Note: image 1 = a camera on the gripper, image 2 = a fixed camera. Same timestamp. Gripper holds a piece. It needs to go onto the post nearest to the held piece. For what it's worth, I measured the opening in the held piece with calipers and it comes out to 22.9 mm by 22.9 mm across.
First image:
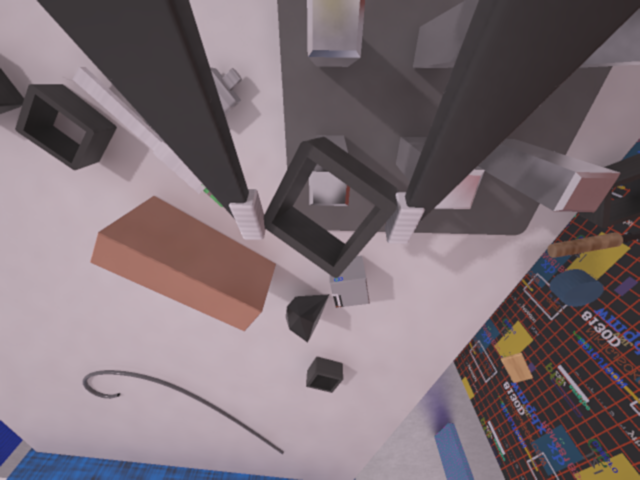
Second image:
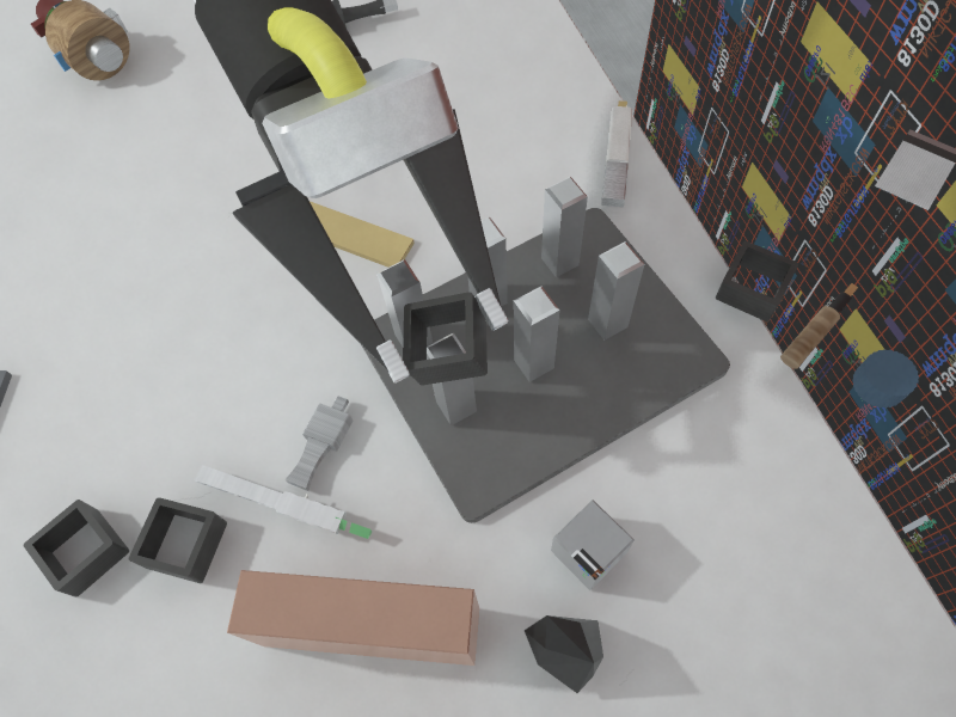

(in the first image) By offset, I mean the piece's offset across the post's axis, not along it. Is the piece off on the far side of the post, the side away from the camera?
Yes

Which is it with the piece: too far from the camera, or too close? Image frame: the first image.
Too far from the camera, 2.3 mm.

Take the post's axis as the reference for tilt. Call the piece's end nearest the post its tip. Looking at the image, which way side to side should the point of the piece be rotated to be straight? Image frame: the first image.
Left

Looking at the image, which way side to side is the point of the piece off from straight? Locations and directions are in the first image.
Right

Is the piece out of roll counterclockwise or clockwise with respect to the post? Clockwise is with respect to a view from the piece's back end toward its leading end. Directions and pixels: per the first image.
clockwise

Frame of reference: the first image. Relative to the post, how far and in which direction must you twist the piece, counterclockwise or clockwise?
Twist it 30° counterclockwise.

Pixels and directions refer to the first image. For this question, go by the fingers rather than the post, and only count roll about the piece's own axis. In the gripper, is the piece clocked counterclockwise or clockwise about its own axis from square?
clockwise

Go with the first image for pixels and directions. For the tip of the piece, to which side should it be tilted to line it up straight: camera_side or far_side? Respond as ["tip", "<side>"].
["tip", "camera_side"]

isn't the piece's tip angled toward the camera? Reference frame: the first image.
no
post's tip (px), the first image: [329, 188]
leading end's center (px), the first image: [335, 199]
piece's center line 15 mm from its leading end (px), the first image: [322, 215]
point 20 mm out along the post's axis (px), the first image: [329, 214]
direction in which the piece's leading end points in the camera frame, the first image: [0.30, -0.42, 0.86]
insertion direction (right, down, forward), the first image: [0.03, -0.54, 0.84]
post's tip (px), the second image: [446, 351]
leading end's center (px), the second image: [452, 347]
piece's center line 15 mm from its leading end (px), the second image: [439, 332]
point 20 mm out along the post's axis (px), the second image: [442, 328]
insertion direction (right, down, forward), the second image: [0.05, 0.45, 0.89]
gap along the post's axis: 4.8 mm
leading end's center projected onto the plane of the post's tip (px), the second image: [453, 353]
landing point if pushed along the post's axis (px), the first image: [335, 194]
